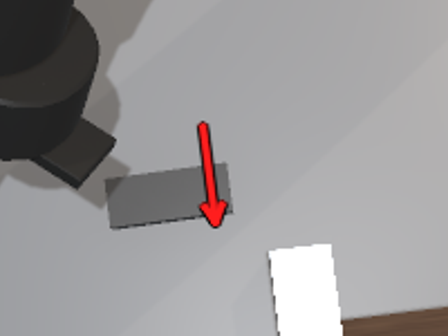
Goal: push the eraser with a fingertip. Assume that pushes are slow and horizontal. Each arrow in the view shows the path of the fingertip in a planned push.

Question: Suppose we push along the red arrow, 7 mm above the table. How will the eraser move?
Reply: It slides, and turns clockwise by about 40° (seen from above).
